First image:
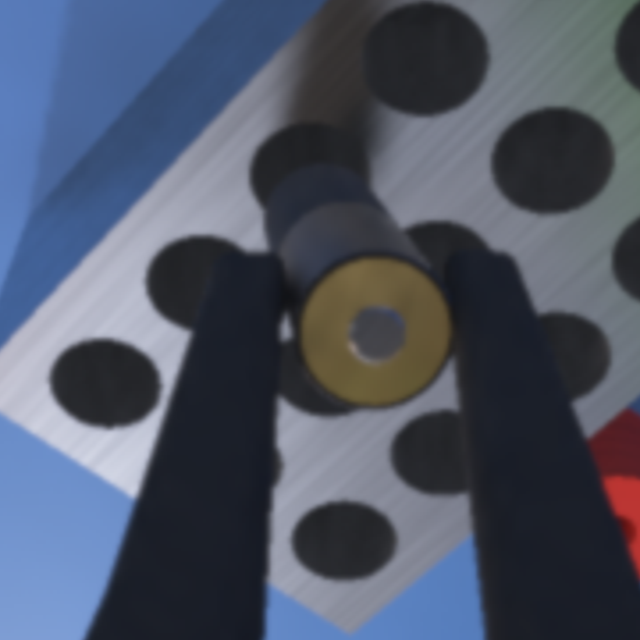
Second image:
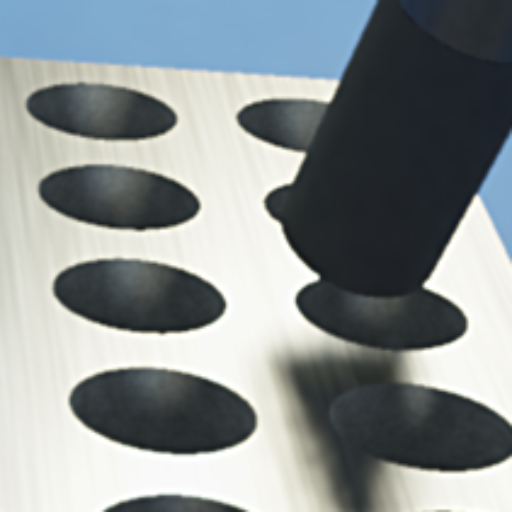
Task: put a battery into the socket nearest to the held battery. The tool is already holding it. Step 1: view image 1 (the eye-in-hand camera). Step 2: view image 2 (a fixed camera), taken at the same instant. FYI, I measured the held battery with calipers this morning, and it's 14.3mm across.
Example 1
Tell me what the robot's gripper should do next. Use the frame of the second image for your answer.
Swing the battery's tail end 13 degrees to the left and 17 degrees further from the camera, pivoting on its tip. Move the battery 3.2 mm to the right. Then push it straight in.
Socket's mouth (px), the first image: [310, 177]
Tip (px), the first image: [322, 221]
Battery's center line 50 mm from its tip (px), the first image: [375, 332]
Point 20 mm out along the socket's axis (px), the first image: [306, 266]
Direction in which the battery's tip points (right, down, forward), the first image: [-0.09, -0.11, 0.99]
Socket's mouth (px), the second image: [381, 311]
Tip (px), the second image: [356, 240]
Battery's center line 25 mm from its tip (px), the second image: [472, 12]
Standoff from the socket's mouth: 5.9 mm
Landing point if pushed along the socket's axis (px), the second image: [344, 303]
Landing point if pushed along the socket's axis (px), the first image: [322, 196]
